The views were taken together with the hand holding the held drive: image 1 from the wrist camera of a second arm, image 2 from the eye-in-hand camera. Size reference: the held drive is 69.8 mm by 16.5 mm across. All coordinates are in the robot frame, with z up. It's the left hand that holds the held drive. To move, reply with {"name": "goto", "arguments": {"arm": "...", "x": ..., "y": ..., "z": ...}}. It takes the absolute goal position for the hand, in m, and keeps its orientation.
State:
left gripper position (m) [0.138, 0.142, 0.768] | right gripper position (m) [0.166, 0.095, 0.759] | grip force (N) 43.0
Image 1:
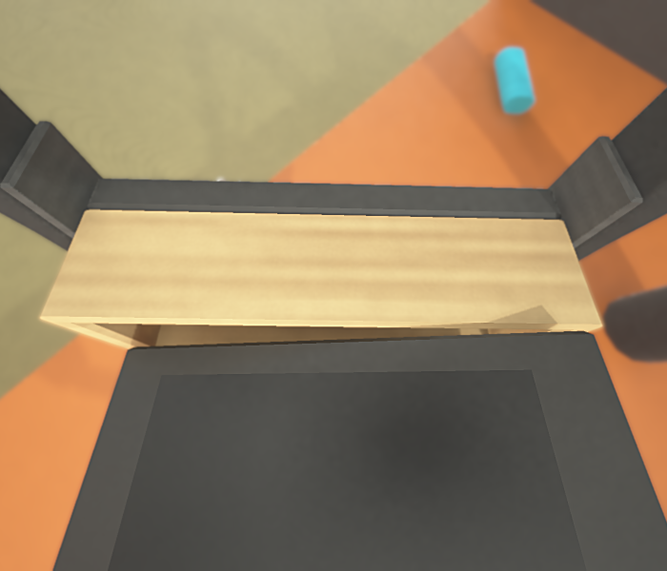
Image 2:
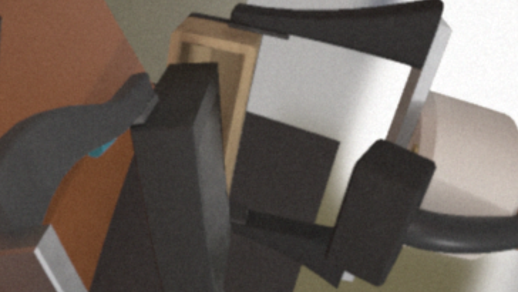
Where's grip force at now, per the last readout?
43.0 N
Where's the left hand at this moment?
[0.138, 0.142, 0.768]
